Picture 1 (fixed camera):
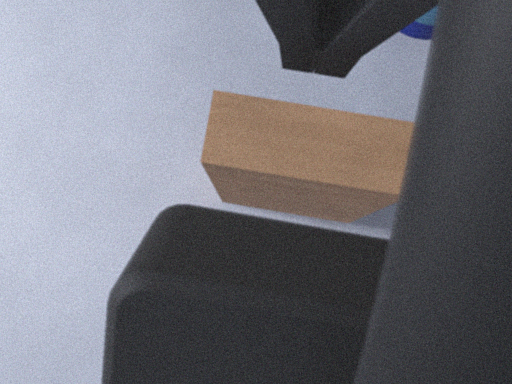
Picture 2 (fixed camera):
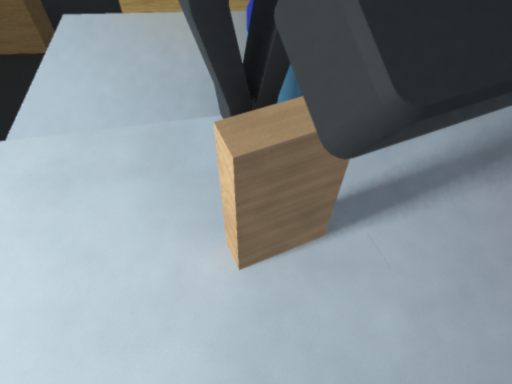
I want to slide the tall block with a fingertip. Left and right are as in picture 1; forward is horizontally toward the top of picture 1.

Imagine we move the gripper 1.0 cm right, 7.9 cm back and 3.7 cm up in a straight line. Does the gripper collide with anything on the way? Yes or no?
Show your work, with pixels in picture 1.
Path of the gripper's tip: (318, 44) to (377, 287)
Height above the table: 5.7 cm to 9.4 cm
After 2.7 cm, a finger hits the tall block at (289, 104).
Answer: Yes
